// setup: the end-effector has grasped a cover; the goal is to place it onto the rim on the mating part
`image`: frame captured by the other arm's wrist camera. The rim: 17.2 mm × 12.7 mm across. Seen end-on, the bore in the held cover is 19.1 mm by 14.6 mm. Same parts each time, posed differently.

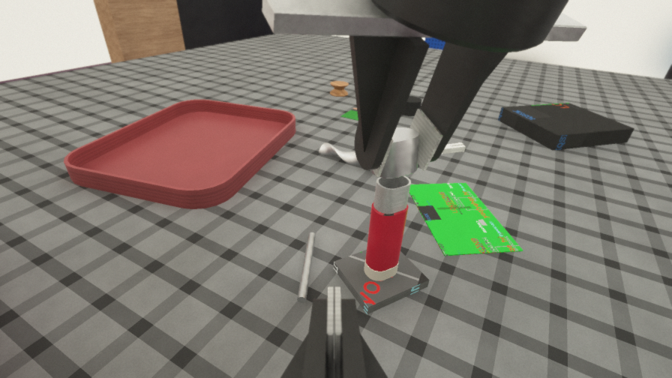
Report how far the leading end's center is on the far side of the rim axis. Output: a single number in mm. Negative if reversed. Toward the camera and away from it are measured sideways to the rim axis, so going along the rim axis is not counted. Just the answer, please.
-2.5
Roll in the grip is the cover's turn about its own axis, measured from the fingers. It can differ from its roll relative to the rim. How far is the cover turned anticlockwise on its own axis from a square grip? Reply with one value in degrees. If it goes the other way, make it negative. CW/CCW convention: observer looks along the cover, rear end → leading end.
-0.6
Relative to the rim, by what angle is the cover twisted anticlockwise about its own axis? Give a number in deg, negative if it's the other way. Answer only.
-6.5

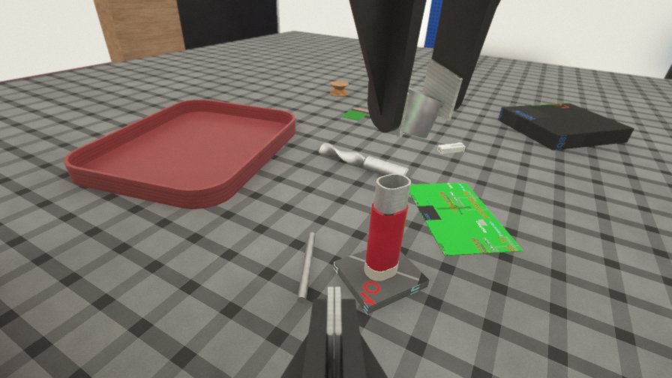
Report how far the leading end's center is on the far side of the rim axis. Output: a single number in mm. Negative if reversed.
2.5
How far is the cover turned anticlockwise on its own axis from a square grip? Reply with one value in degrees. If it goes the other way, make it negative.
0.0
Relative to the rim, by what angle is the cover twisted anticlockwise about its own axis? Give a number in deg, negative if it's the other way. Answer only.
-0.7

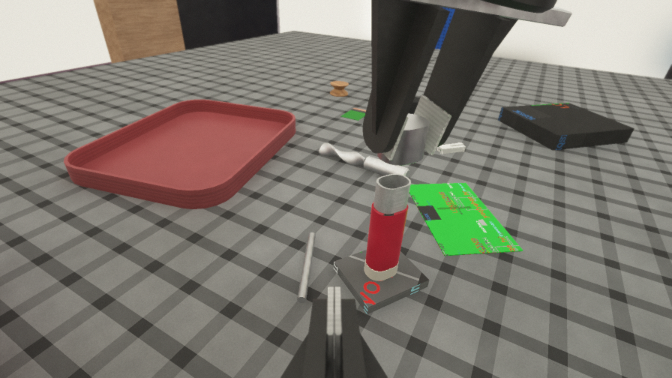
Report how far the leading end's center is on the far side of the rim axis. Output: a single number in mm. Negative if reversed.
1.3
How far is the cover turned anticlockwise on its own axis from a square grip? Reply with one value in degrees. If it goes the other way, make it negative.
0.1
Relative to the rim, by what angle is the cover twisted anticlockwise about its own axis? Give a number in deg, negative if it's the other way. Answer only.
0.0

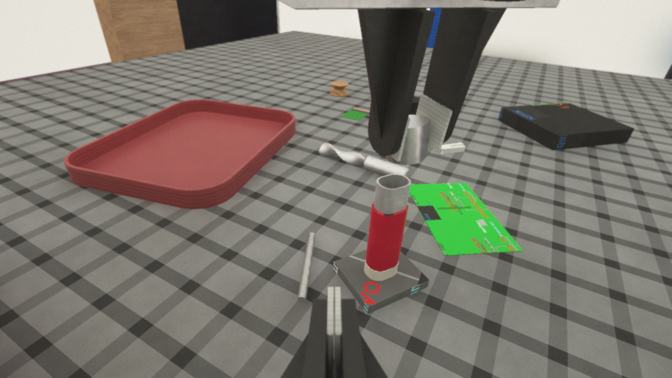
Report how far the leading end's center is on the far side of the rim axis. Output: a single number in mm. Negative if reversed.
3.8
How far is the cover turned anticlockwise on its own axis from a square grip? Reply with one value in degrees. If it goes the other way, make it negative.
28.9
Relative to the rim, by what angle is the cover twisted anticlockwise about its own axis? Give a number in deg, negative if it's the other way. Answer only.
29.1

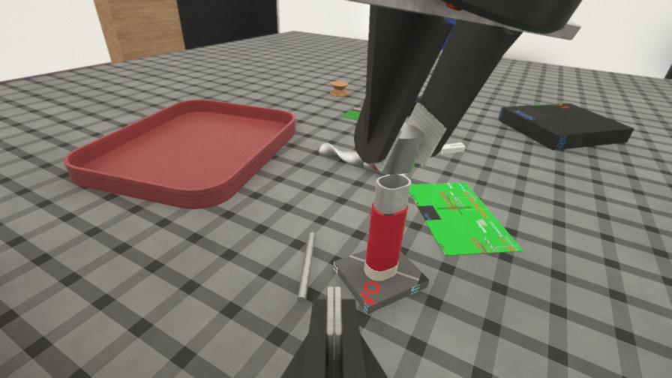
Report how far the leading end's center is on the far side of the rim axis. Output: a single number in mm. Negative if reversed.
-8.1
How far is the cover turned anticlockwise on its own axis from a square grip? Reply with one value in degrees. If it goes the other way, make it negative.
0.0
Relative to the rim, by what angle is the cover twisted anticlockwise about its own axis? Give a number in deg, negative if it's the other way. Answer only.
0.0

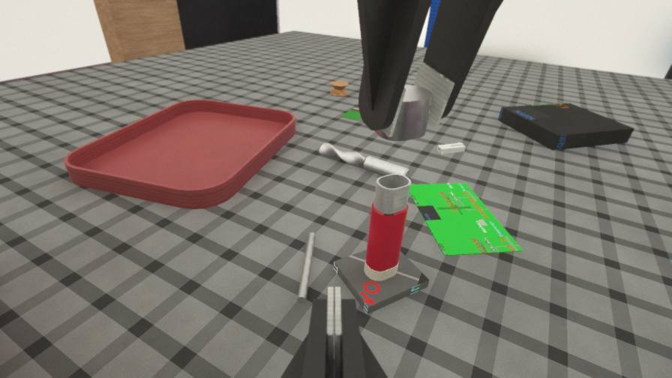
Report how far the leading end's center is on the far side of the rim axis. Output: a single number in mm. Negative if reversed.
-5.2
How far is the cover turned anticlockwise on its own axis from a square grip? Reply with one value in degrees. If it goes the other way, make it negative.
-7.0
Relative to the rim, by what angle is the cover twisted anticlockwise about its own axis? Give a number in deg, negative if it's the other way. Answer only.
-7.1

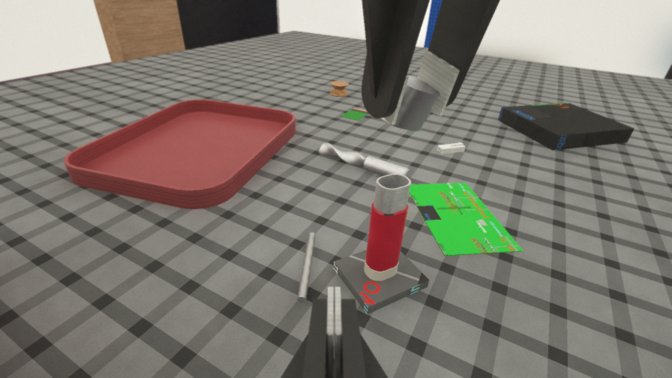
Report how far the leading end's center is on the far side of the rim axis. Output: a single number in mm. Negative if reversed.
-1.8
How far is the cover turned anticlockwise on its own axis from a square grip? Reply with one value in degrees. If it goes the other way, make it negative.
-11.3
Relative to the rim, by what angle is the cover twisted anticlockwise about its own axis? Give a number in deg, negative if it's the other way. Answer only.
-9.8

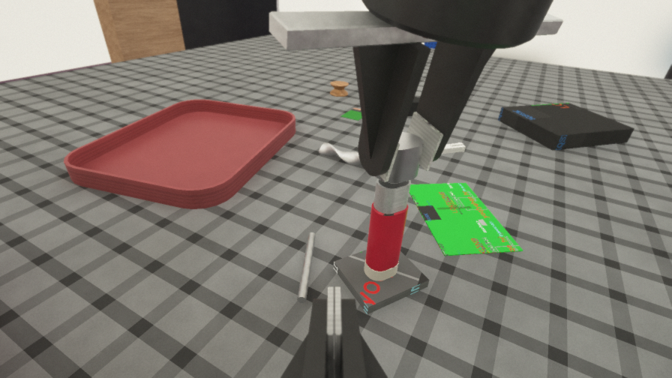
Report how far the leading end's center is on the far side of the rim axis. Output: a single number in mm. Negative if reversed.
0.0
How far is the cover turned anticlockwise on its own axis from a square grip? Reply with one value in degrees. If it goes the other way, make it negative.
0.0
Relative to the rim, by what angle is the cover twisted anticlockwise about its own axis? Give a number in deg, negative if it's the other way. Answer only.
0.0
